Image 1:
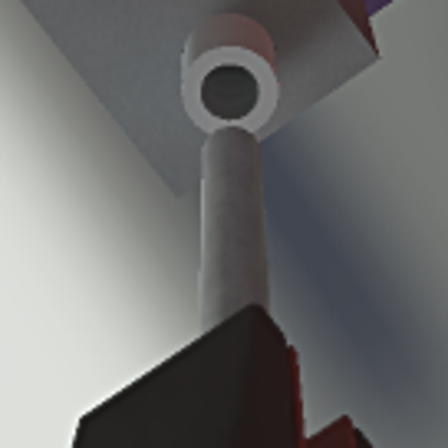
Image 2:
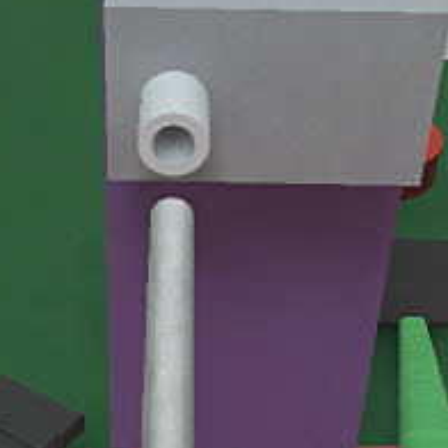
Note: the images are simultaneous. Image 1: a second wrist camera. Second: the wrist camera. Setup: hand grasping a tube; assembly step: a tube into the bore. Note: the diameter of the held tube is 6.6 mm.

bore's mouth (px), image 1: x=229, y=92
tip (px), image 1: x=231, y=153
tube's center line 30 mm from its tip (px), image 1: x=234, y=272
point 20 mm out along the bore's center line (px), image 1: x=231, y=153
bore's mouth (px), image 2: x=173, y=145
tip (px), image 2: x=171, y=215
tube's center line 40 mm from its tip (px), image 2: x=168, y=393
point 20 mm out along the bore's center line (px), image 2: x=171, y=216
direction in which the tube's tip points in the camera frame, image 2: [0.02, -0.73, 0.69]
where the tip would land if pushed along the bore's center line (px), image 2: x=173, y=145
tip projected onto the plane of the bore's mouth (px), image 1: x=229, y=92

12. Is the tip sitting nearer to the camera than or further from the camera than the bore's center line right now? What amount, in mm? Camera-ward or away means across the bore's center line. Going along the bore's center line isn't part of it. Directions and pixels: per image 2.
0.0 mm
